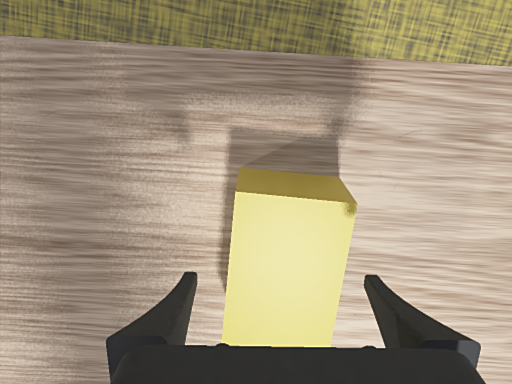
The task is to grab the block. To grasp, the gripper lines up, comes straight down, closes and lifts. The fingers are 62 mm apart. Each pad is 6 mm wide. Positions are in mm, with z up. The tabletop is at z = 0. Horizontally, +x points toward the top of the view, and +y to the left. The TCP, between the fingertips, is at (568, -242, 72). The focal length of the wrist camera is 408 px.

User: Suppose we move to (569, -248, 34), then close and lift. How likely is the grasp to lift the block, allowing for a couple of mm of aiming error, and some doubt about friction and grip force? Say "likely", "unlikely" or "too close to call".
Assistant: likely

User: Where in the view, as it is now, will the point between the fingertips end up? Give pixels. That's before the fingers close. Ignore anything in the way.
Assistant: (288, 234)
